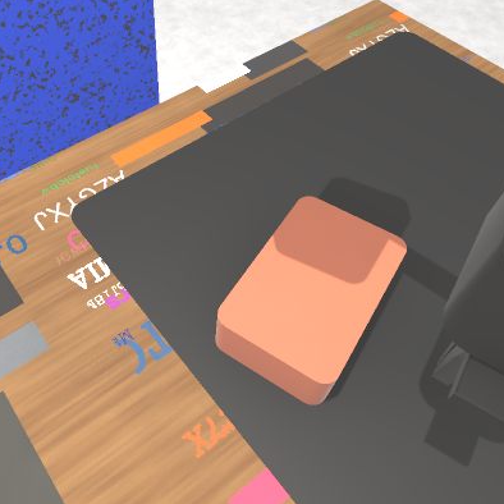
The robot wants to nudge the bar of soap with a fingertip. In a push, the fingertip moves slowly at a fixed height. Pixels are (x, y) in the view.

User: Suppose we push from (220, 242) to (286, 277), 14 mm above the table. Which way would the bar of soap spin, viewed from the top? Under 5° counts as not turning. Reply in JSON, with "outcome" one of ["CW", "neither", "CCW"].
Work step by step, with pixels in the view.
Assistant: In the view, it goes mostly right.
The center of mass is at (310, 292).
The push's line passes through the center of mass.
Pushing right, through the center of mass, slides it with almost no turn.
Answer: {"outcome": "neither"}
